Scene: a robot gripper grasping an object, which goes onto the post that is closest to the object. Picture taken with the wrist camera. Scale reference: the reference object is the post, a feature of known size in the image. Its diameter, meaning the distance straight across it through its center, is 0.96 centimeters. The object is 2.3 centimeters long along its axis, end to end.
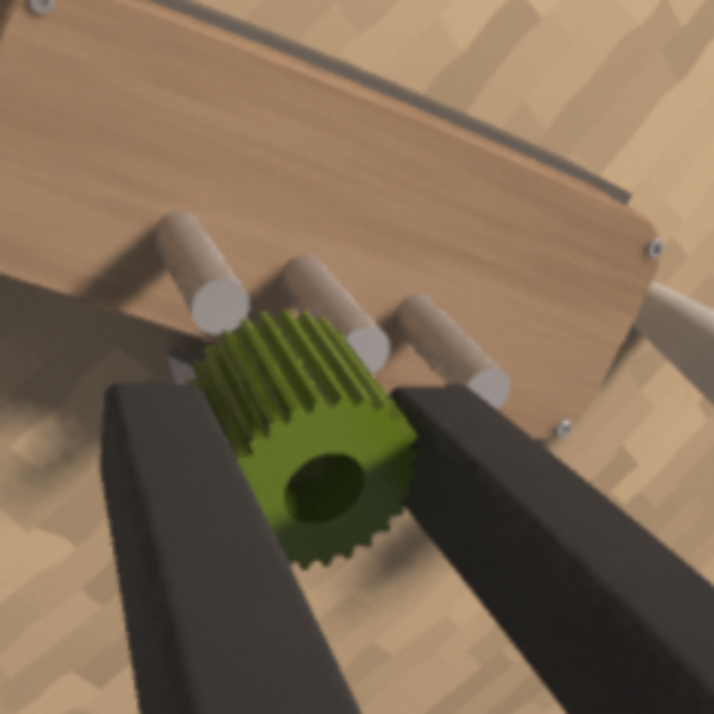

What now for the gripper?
Tilt the object's rear end 2.3° toward the top of the picture, pivoting on its leading end. Then slide it straight on.
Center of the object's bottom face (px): (271, 392)
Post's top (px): (220, 307)
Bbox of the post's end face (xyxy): [191, 279, 249, 334]
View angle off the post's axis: 27.1°
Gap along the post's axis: 29.9 mm
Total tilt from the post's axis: 2.5°
